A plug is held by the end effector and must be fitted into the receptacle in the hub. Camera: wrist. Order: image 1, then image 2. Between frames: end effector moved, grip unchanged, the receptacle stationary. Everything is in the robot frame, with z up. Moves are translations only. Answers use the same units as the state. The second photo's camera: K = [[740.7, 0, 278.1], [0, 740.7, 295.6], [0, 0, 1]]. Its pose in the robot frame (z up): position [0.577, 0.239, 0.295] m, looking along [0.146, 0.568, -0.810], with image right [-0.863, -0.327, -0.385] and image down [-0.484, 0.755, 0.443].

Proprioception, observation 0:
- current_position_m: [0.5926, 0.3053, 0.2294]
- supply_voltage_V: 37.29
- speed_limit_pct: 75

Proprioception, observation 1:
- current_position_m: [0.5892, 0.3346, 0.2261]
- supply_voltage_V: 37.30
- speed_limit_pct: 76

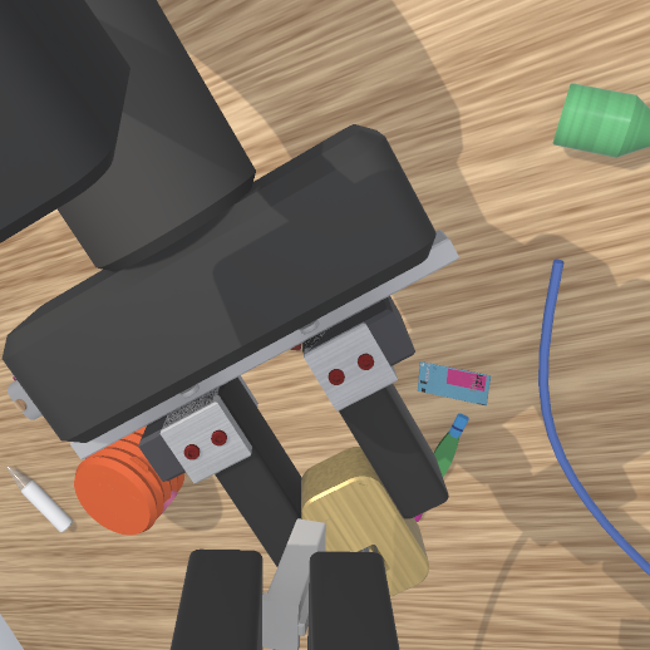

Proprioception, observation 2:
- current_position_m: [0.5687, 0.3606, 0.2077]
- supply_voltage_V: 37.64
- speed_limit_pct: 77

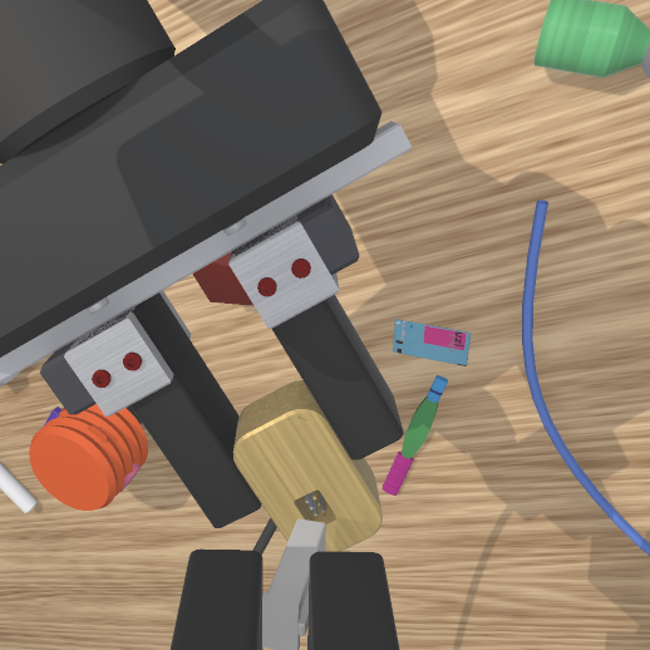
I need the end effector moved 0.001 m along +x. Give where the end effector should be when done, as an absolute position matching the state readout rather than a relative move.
[0.5697, 0.3606, 0.2077]

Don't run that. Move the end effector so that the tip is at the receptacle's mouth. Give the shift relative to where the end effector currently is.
[0.0017, 0.0034, -0.0105]

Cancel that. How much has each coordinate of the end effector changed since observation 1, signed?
[-0.0205, 0.0260, -0.0184]
